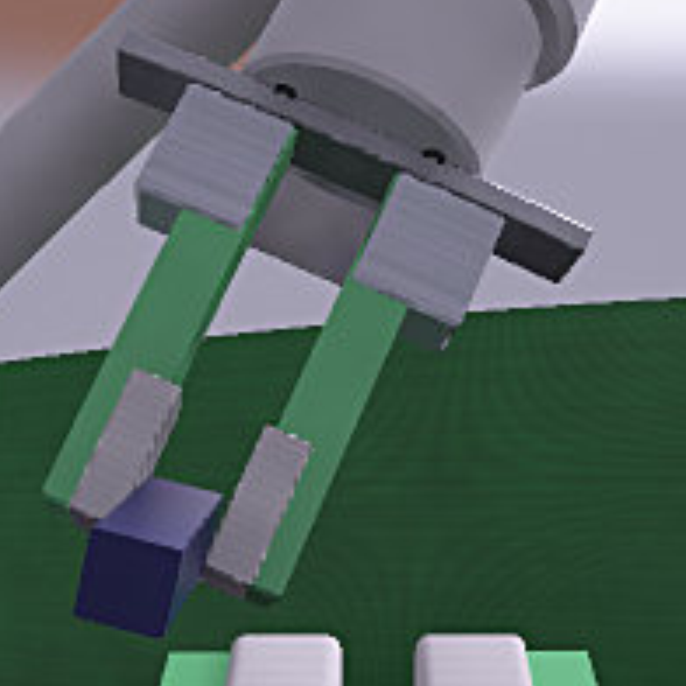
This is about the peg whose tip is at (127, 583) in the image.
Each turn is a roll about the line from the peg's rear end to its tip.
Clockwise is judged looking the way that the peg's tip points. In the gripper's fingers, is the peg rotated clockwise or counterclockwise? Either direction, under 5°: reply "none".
clockwise
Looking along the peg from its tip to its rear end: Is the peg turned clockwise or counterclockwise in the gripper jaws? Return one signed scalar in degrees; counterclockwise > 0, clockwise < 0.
9
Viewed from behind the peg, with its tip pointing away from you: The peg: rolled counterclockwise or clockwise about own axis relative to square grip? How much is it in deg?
clockwise, 9°
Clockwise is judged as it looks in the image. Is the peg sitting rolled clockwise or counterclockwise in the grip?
counterclockwise
